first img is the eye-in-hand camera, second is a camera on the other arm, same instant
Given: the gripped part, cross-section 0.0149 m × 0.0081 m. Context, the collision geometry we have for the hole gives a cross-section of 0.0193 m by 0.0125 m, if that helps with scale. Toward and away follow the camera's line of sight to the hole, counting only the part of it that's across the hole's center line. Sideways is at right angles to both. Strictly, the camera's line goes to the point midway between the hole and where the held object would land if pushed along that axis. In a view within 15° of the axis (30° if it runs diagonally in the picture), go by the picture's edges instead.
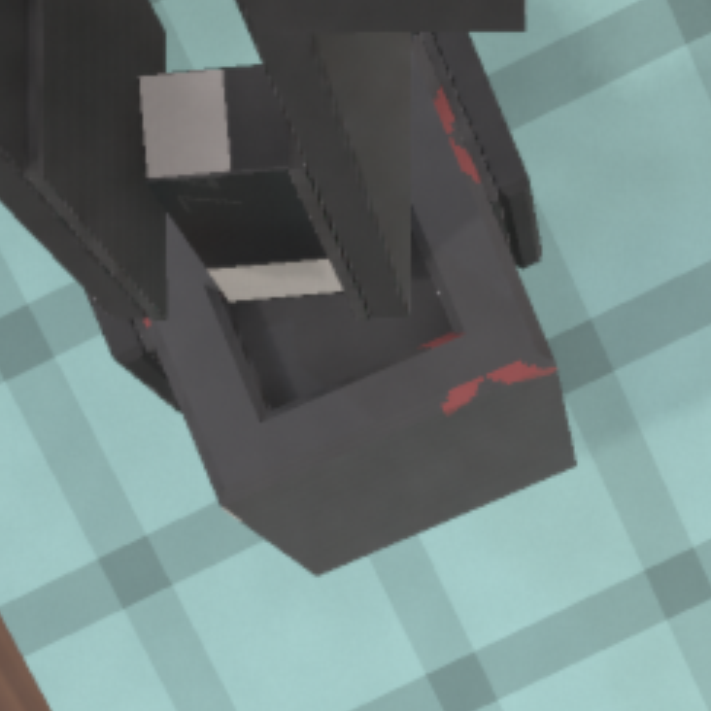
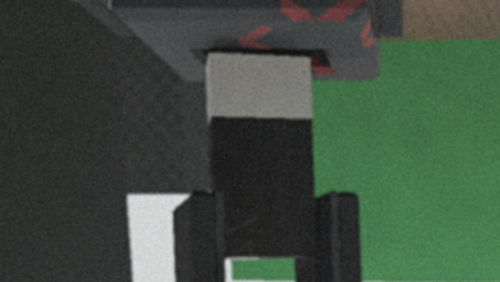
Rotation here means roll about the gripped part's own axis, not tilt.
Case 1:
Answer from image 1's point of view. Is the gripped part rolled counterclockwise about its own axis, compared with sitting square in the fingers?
Yes
